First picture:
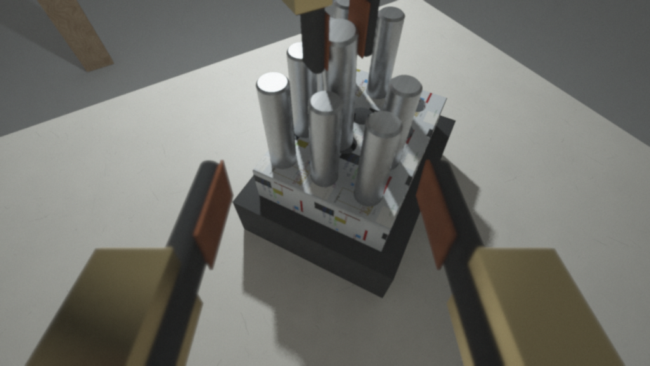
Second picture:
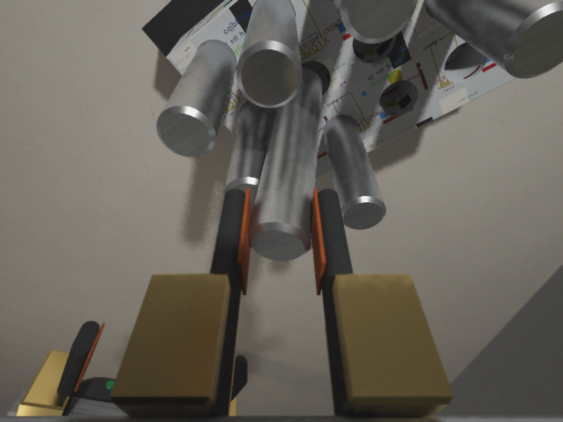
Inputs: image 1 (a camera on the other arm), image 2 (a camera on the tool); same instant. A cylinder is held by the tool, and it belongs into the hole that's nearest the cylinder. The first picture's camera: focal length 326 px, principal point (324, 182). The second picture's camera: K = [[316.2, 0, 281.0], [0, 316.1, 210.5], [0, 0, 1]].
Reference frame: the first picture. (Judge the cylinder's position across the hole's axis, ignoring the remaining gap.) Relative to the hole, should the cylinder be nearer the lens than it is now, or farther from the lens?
Farther
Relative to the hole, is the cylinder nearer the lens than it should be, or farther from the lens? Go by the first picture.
Nearer
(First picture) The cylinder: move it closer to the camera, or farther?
Farther
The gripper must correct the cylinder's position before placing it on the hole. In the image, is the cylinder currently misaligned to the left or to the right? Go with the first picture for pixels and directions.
To the left
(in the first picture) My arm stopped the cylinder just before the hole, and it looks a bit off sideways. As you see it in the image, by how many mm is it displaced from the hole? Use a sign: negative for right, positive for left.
+3.9 mm
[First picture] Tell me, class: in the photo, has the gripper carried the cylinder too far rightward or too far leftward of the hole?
It has carried it too far leftward.
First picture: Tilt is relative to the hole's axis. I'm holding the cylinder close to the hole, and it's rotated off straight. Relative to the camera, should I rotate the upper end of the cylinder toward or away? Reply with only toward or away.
away
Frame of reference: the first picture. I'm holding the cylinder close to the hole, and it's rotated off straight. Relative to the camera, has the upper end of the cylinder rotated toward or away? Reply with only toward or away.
toward
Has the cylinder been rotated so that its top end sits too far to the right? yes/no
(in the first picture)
no
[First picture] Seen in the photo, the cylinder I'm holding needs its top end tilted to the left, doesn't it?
No
